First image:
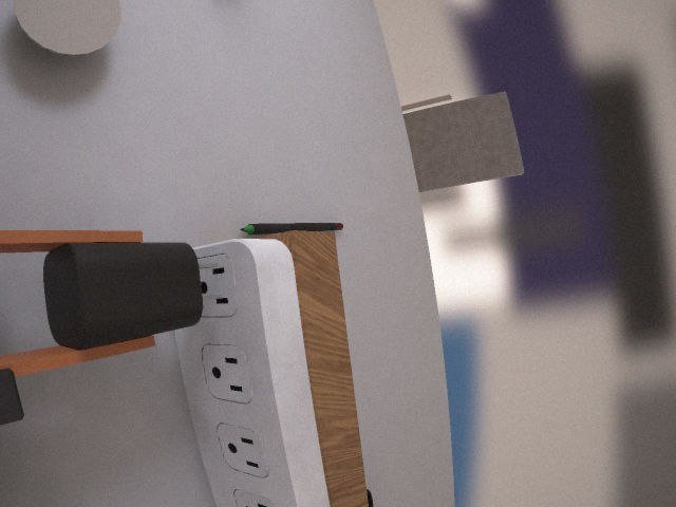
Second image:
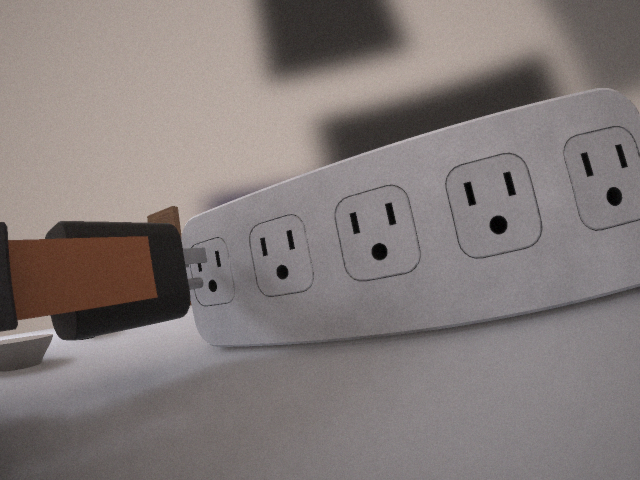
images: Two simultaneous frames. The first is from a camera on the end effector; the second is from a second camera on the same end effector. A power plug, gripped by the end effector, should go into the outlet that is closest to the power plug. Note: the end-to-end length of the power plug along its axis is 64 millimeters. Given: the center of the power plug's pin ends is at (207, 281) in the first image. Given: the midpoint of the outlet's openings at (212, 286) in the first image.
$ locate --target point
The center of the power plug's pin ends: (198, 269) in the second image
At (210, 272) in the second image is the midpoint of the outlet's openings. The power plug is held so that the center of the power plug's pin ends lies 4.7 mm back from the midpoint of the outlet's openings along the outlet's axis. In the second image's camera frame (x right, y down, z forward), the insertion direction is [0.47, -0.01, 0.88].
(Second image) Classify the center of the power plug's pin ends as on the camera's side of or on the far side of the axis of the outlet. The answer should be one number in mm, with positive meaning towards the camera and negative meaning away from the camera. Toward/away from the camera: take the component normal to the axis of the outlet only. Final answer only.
-3
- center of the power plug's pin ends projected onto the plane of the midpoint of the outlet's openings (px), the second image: (206, 268)
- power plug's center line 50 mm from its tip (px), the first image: (99, 293)
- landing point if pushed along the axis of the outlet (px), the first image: (215, 280)
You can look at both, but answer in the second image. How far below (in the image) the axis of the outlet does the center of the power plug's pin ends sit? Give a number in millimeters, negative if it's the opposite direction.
-2
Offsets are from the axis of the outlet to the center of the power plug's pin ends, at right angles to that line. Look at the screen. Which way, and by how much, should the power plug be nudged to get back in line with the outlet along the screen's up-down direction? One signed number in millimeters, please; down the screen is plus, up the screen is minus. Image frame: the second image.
+2 mm
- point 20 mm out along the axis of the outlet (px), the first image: (175, 291)
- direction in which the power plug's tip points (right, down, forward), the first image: [0.46, -0.03, 0.89]
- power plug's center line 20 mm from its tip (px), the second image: (161, 273)
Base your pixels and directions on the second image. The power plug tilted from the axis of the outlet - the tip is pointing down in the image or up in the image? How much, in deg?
0 deg
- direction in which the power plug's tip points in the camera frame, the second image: [0.47, -0.01, 0.88]
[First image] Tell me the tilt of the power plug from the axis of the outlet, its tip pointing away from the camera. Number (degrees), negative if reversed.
0
